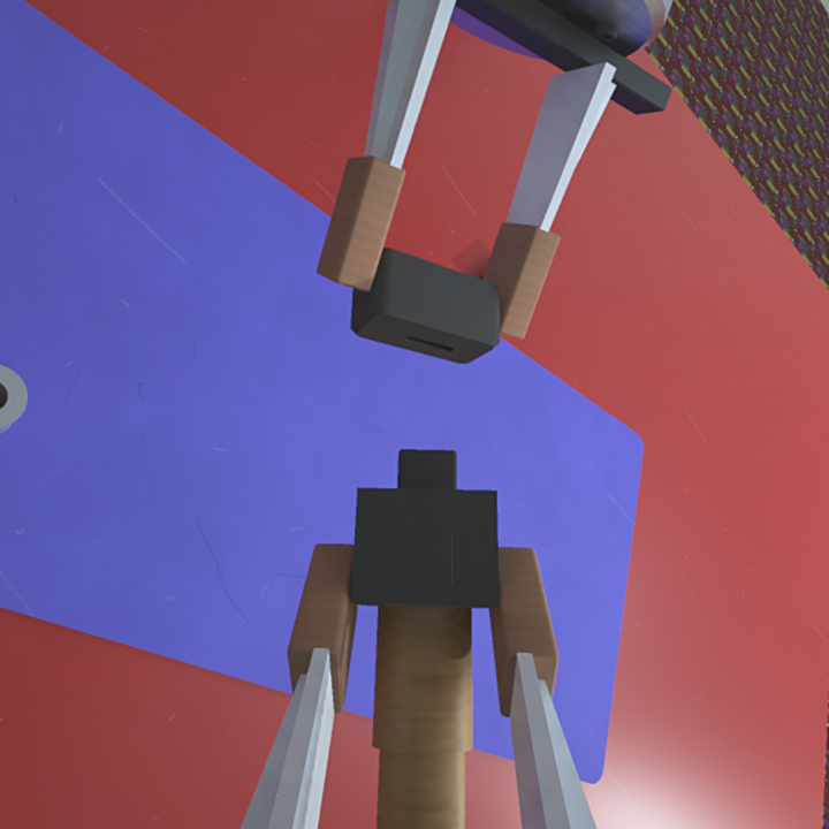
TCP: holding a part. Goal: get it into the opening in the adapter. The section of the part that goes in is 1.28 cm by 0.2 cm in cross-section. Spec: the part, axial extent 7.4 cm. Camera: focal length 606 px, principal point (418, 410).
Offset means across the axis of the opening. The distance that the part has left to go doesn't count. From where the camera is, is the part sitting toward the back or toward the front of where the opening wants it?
front
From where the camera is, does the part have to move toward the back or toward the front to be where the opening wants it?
back
